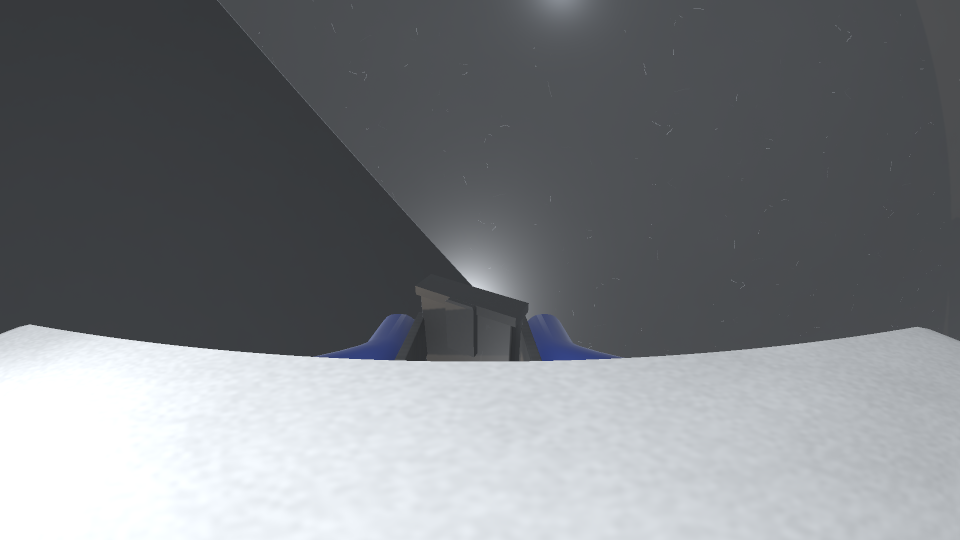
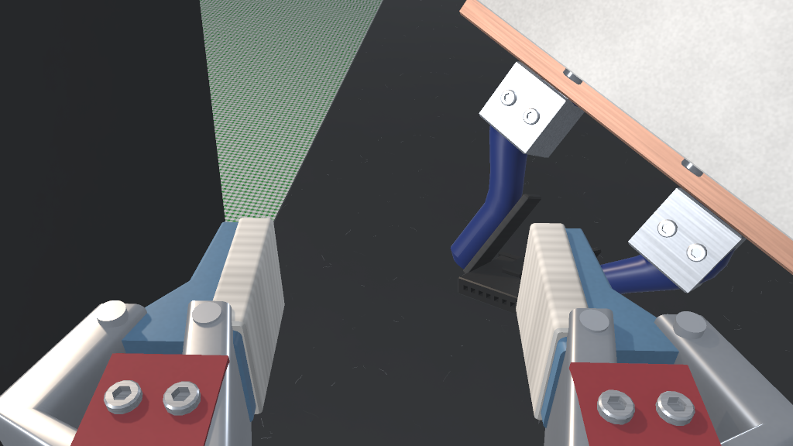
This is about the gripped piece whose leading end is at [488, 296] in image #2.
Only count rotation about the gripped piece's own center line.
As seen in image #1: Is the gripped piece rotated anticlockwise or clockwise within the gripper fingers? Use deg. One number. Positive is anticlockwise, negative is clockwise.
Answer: -30
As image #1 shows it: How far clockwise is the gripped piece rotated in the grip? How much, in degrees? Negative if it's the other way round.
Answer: 30
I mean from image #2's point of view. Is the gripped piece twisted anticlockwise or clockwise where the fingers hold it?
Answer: anticlockwise
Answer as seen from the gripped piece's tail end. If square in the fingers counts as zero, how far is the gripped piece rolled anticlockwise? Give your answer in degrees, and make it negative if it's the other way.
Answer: -30
